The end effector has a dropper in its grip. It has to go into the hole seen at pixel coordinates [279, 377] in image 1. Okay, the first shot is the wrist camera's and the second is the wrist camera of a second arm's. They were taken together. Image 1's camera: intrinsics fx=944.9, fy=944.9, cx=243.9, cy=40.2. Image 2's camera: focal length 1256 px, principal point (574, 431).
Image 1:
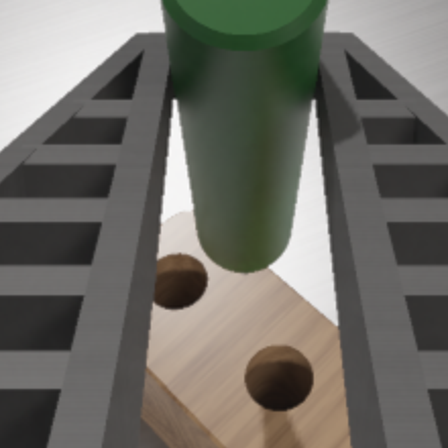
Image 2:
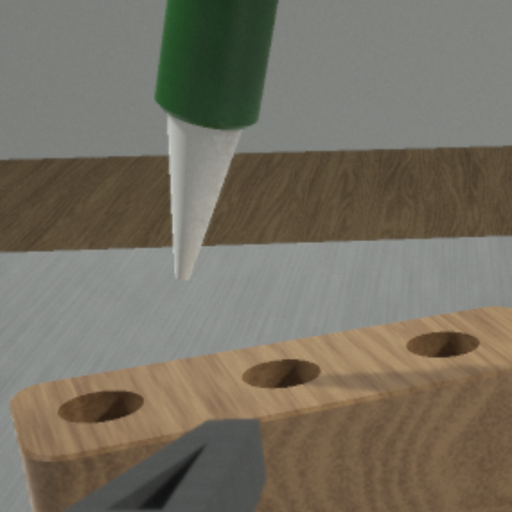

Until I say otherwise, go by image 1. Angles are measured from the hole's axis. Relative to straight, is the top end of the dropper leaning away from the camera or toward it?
It leans 16 degrees toward the camera.

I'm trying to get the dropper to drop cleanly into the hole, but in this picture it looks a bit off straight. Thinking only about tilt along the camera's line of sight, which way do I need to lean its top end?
Away from the camera

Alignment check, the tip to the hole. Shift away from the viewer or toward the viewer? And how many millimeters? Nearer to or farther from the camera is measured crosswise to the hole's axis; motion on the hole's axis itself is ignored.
toward, 12.9 mm

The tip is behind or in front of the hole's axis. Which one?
behind

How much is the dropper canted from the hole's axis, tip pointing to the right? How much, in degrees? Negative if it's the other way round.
-2

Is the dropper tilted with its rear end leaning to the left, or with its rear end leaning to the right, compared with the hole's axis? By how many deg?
right, 2 degrees
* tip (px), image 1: (244, 269)
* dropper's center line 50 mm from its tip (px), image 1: (244, 178)
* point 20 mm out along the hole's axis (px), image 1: (277, 326)
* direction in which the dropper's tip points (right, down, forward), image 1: [0.00, 0.46, 0.89]
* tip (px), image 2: (182, 277)
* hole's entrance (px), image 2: (281, 373)
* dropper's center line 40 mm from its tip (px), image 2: (218, 29)
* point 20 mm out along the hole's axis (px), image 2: (268, 258)
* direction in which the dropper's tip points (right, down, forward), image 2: [-0.27, 0.86, 0.44]
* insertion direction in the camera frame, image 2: [0.01, 0.91, 0.42]
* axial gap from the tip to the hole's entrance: 17.5 mm
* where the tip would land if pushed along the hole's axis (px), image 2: (196, 378)
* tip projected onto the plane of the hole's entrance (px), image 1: (248, 315)

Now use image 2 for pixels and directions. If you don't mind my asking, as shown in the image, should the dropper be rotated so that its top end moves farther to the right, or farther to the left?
Its top end should move 15° farther to the left.

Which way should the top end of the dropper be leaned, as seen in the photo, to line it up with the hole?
Left
